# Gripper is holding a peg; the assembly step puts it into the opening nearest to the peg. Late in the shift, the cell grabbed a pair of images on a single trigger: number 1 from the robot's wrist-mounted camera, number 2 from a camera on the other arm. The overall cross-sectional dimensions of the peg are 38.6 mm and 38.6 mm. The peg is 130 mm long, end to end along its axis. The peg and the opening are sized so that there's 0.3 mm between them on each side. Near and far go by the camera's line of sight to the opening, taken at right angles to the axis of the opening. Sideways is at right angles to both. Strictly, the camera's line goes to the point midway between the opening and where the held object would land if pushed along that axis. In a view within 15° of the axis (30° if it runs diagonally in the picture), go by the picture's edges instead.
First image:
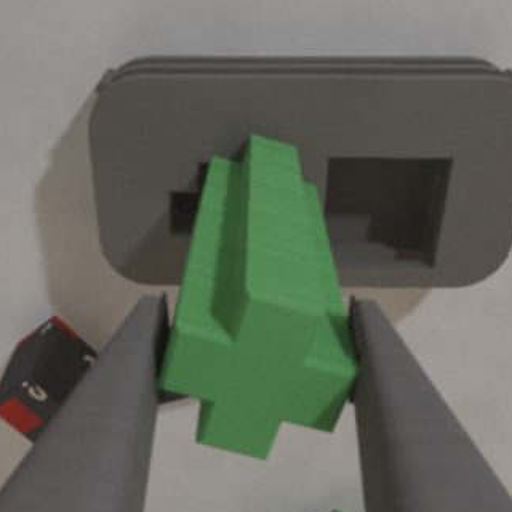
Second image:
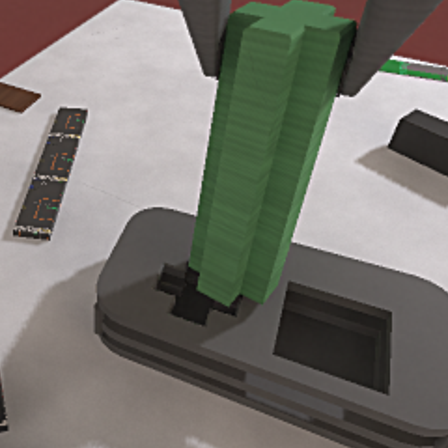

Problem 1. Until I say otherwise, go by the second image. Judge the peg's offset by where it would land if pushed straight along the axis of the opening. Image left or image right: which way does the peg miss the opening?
Image right

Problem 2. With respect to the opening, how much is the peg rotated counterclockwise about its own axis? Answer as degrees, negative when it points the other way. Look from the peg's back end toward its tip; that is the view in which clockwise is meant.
-16

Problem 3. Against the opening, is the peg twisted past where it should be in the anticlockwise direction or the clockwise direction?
clockwise

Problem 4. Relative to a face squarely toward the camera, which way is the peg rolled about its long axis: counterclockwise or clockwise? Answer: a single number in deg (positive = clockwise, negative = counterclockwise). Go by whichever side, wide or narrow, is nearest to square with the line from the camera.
19

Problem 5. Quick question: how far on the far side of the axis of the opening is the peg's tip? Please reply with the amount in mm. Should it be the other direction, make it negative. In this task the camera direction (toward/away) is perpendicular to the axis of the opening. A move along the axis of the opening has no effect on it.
9.8

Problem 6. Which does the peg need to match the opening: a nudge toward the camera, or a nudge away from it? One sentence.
It needs a nudge toward the camera.

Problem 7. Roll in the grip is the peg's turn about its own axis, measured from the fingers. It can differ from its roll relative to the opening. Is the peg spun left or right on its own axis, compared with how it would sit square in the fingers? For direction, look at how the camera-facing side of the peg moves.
Left

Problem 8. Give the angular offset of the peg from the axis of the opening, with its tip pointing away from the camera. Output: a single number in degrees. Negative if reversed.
-5

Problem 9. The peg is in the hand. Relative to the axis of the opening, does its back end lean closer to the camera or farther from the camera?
Farther
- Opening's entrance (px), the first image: [221, 214]
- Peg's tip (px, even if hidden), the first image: [257, 190]
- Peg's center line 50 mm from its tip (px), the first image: [257, 240]
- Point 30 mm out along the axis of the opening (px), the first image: [218, 250]
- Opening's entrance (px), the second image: [197, 288]
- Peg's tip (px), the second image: [231, 277]
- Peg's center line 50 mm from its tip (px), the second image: [250, 196]
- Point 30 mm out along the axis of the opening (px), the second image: [205, 247]
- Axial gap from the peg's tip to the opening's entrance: 2.9 mm
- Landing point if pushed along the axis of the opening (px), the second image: [230, 281]
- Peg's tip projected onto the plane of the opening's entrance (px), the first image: [257, 187]

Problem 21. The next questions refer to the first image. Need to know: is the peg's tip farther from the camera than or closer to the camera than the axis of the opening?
Closer

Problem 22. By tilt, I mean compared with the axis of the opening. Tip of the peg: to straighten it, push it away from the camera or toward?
Toward

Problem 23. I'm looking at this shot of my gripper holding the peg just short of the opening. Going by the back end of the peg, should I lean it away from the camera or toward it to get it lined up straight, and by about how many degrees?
Away from the camera, 5°
